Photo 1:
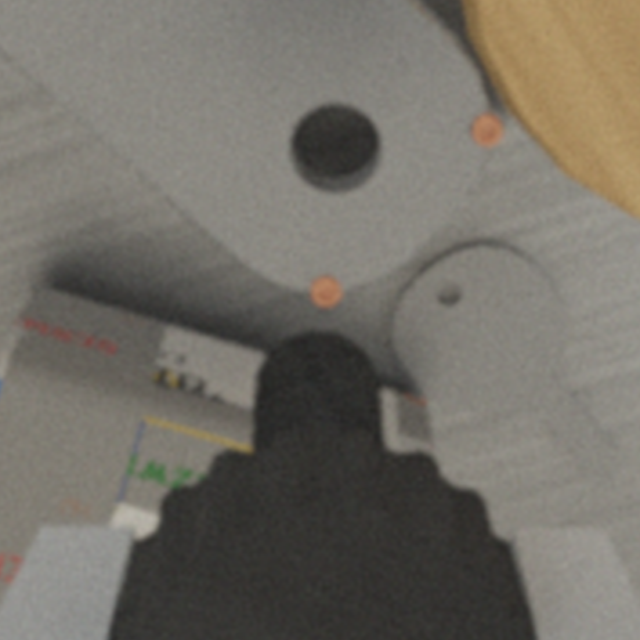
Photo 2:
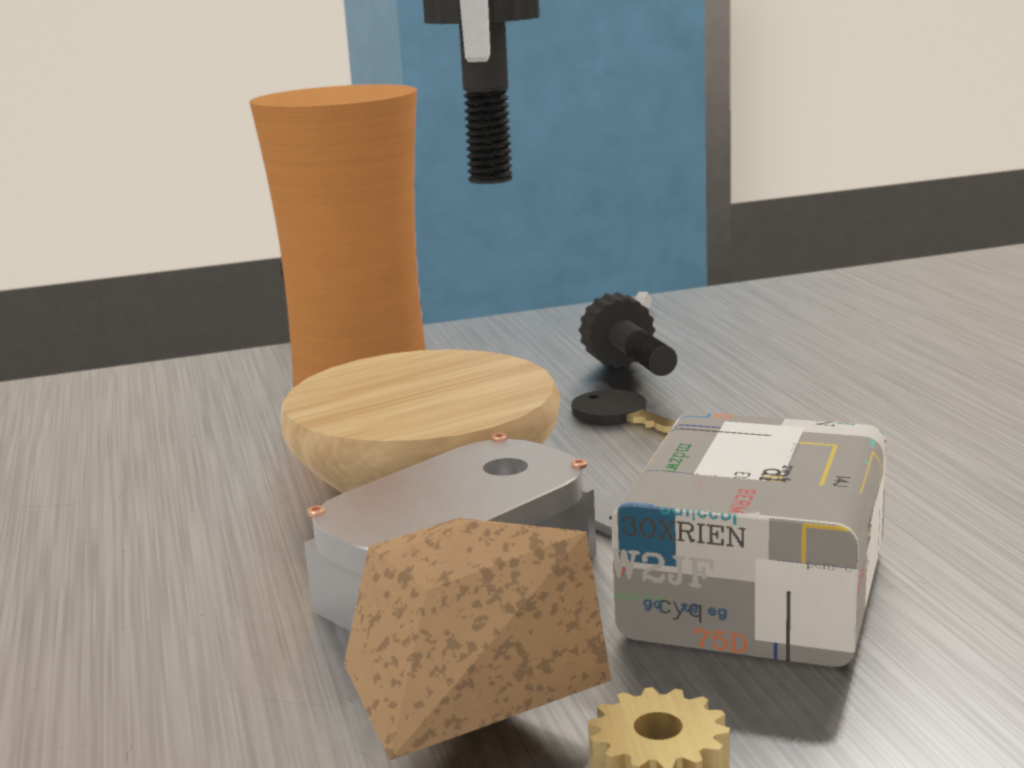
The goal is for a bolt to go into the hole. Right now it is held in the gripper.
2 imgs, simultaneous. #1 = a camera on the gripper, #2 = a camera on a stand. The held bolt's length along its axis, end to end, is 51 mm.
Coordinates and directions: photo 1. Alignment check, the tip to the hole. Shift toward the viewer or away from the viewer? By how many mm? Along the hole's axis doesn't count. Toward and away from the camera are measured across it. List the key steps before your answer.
Photo 1: tip at (317, 385), hole at (335, 149)
Photo 2: tip at (490, 180), hole at (505, 466)
Let g be the gap along the axis, d the offset away from photo 1's camera, and s the offset to the right in photo 1
s ≈ -1.9 mm
In photo 1 it looks 22.0 mm out along the axis: 0.26 g + 0.97 d + 0.01 s = 22.0
In photo 2 it looks 74.0 mm out along the axis: 0.92 g - 0.03 d + 0.38 s = 74.0
Solving: g = 81.2 mm, d = 0.9 mm
Answer: toward, 0.9 mm
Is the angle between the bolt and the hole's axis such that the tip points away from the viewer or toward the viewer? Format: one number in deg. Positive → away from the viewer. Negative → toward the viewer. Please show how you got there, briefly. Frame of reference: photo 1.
Tip at (317, 385)
30 mm back along its center line: (320, 540)
If it were straight, that would be at (314, 537)
The difference has a component of 2.7 px away from the viewer
At about 11.39 px/mm, that's 2.7 / 11.39 = 0.2 mm
Its back end leans asin(0.2 / 30) = 0° that way
Answer: 0
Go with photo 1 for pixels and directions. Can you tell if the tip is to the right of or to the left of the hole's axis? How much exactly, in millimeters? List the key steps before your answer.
Tip at (317, 385), hole at (335, 149)
Gap along the axis ≈ 80.9 mm
Pushed straight in, it lands at (321, 155)
Its miss has a component of 13.7 px to the left
Scale that way ≈ 7.25 px/mm
Offset = 13.7 / 7.25 = 1.9 mm
Answer: left, 1.9 mm
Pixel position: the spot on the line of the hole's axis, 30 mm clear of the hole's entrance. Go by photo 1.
(336, 214)
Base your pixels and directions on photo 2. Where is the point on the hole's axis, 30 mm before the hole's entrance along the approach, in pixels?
(499, 365)
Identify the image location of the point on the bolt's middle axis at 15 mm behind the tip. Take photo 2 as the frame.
(487, 121)
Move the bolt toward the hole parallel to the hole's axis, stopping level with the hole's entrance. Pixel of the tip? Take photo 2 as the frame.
(508, 469)
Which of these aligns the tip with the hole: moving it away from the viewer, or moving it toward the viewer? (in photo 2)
away
